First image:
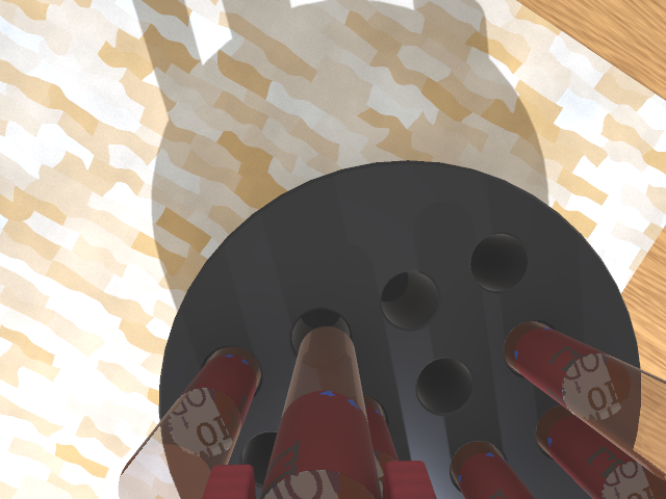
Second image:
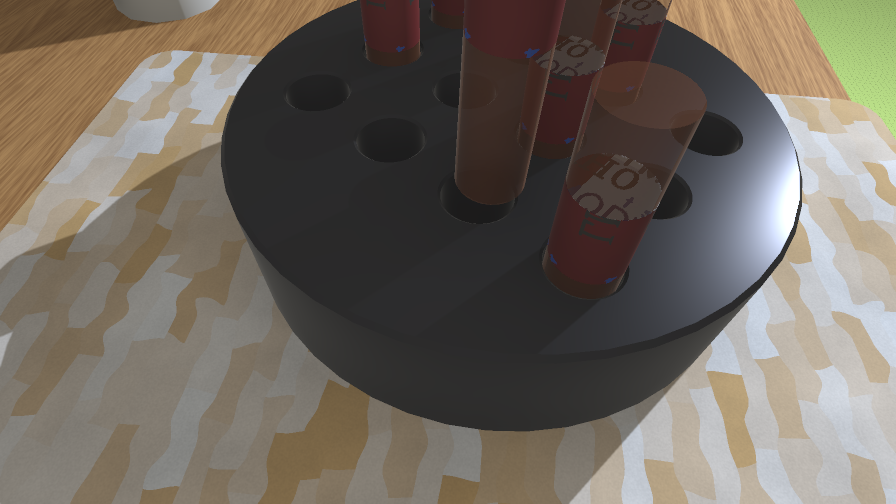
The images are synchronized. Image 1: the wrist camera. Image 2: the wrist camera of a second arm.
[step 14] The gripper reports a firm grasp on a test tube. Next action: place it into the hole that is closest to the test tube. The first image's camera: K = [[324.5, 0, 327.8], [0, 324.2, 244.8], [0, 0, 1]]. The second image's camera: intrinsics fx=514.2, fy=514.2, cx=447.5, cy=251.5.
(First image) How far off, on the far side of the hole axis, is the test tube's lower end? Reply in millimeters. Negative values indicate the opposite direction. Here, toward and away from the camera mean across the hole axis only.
6
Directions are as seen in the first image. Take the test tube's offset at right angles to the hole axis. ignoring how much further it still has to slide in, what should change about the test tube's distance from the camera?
make it closer
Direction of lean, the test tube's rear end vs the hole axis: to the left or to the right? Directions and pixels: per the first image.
Left
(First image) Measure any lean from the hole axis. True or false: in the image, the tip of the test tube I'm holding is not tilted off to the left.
True
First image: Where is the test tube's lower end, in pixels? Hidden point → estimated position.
[327, 352]
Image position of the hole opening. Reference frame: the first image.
[321, 338]
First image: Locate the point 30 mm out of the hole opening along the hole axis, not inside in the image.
[321, 370]
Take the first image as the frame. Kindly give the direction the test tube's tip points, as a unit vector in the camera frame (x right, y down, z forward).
[0.01, -0.06, 1.00]
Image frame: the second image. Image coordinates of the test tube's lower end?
[489, 180]
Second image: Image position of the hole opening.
[477, 193]
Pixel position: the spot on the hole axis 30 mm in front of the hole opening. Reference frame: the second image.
[484, 119]
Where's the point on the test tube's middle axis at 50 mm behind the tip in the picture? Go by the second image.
[508, 42]
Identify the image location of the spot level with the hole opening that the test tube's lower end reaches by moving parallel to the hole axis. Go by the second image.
[489, 183]
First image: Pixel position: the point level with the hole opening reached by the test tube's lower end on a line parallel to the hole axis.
[327, 351]
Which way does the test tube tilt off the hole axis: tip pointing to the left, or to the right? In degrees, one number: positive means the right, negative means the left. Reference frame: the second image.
-1.0
